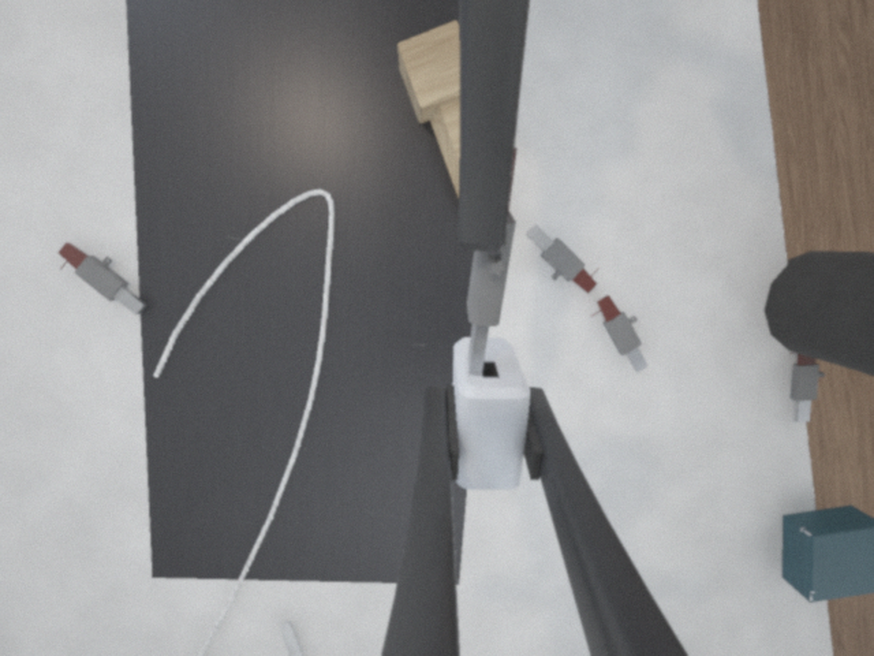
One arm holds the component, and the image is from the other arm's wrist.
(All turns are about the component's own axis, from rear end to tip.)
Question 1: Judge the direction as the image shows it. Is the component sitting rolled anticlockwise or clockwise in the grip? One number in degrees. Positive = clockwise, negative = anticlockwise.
-9

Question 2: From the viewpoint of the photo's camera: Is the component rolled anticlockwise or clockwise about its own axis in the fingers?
Anticlockwise

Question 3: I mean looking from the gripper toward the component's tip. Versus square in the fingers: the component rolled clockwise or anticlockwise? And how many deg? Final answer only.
9° anticlockwise
